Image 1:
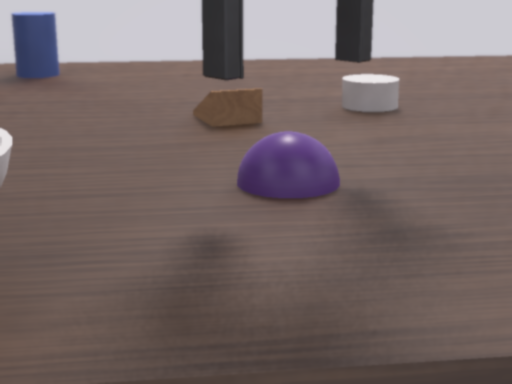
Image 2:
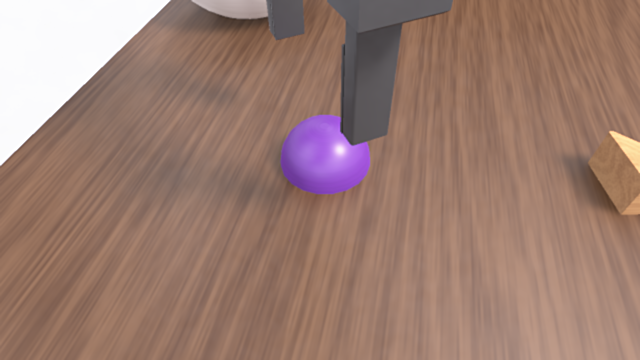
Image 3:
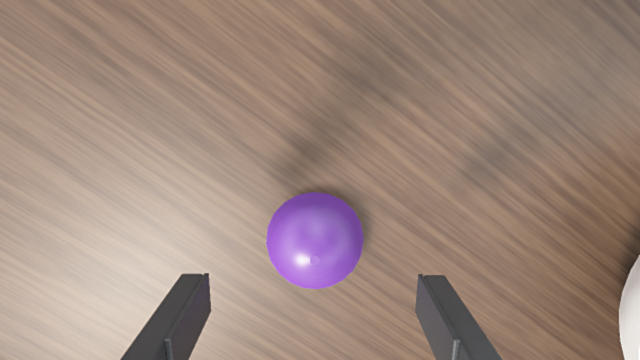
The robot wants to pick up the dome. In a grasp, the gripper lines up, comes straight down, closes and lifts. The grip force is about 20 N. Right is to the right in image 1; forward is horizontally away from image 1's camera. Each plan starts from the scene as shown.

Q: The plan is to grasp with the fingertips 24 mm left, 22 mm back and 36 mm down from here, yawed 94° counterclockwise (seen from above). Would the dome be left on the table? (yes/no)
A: yes

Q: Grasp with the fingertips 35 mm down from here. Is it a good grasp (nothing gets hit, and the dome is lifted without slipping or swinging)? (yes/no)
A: no
